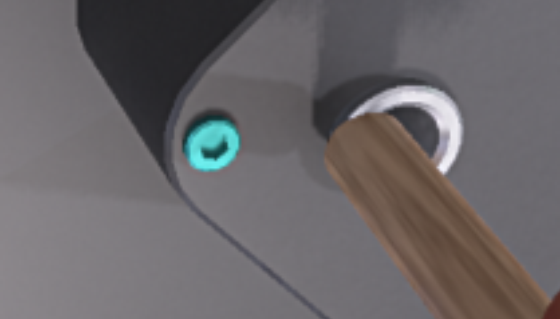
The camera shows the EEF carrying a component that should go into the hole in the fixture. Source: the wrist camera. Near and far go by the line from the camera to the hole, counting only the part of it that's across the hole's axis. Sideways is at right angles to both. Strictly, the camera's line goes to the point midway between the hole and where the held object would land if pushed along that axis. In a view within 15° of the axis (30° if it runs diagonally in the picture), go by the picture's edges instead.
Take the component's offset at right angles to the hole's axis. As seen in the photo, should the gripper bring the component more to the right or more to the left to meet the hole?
It should bring it more to the right.

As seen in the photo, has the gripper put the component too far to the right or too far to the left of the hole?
It has put it too far to the left.

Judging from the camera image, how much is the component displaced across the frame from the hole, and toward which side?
2.0 mm toward the left

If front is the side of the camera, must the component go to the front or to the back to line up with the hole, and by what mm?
To the back, 3.5 mm.

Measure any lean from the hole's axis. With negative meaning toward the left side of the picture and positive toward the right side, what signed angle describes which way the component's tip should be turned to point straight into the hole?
-2.5°
